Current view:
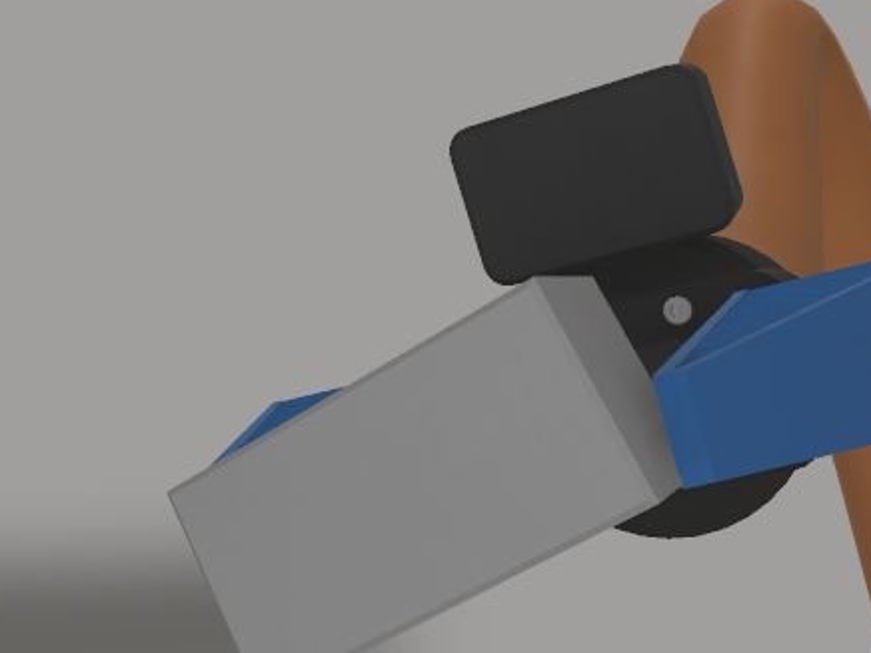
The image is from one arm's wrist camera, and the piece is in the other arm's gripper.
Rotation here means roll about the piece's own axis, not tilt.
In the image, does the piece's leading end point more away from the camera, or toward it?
Toward

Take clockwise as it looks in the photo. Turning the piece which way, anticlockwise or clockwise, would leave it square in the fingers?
Clockwise
